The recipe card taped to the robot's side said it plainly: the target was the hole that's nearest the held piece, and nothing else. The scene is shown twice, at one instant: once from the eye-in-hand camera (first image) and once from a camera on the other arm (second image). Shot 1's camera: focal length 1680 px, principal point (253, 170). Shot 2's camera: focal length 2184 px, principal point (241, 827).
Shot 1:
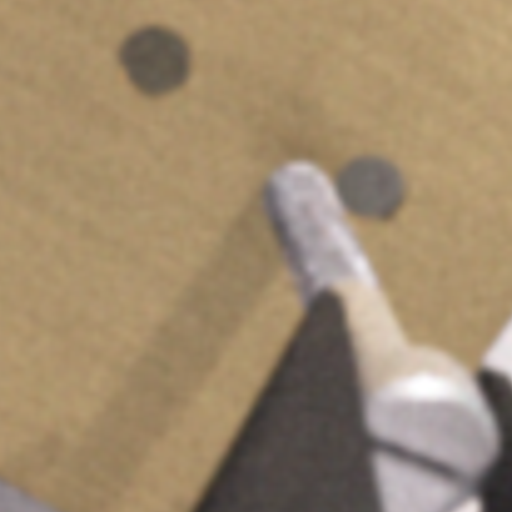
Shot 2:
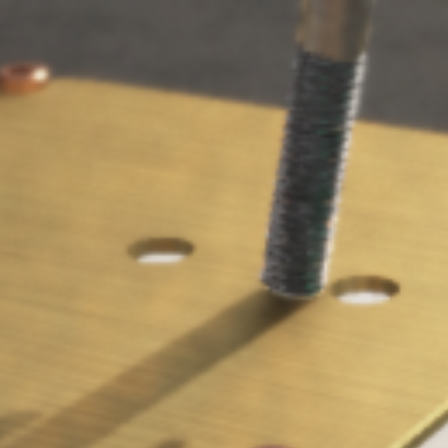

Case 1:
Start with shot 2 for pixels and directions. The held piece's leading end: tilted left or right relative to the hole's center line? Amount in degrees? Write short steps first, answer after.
Leading end at (291, 284)
20 mm back along its center line: (328, 65)
If it were straight, that would be at (286, 55)
The difference has a component of 41.7 px right
At about 12.04 px/mm, that's 41.7 / 12.04 = 3.5 mm
Its tail end leans asin(3.5 / 20) = 10° that way, so its leading end points left
Answer: Left, 10°

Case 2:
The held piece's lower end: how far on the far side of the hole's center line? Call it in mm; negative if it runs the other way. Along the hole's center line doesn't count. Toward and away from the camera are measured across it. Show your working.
Shot 2: leading end at (291, 284), hole at (363, 288)
Shot 1: leading end at (295, 194), hole at (368, 190)
Let g be the gap along the axis, d the offset away from shot 2's camera, and s the offset to the right in shot 2
s ≈ -6.4 mm
In shot 2 it looks 0.5 mm out along the axis: 0.93 g + 0.37 d + 0.01 s = 0.5
In shot 1 it looks -0.8 mm out along the axis: 0.33 g - 0.92 d + 0.2 s = -0.8
Solving: g = 0.7 mm, d = -0.3 mm
Answer: -0.3

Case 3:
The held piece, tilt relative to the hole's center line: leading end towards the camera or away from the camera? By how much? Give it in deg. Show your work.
If it were straight, the held piece would be seen about 68° from end-on
It's seen about 63° from end-on
Its tail end leans 68 - 63 = 5° towards the camera, so its leading end points away from the camera
Answer: Away, 5°

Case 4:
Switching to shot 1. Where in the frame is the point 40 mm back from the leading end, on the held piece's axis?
(408, 448)

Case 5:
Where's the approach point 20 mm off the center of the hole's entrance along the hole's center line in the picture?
(383, 277)

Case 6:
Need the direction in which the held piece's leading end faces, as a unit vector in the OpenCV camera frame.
[-0.16, -0.40, 0.90]

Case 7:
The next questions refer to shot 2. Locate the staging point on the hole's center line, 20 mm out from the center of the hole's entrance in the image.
(363, 60)

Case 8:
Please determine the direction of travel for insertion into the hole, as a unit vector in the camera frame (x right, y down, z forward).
[0.04, 0.81, 0.58]

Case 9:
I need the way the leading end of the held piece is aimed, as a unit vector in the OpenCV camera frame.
[-0.14, 0.75, 0.65]

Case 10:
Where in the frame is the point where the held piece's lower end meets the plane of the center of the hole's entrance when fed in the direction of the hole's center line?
(292, 291)

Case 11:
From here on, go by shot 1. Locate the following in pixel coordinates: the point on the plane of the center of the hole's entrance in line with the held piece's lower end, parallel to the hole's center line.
(295, 191)
